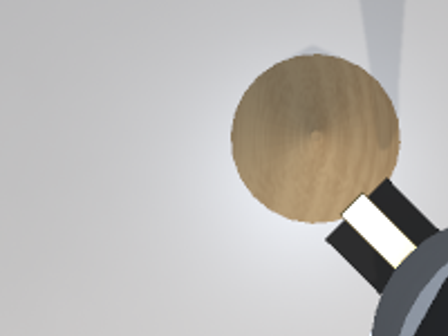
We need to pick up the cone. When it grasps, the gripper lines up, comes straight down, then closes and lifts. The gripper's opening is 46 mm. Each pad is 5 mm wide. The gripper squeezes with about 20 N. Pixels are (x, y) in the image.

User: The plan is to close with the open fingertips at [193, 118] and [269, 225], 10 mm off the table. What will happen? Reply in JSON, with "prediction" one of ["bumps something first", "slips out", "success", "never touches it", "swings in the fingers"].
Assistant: {"prediction": "never touches it"}
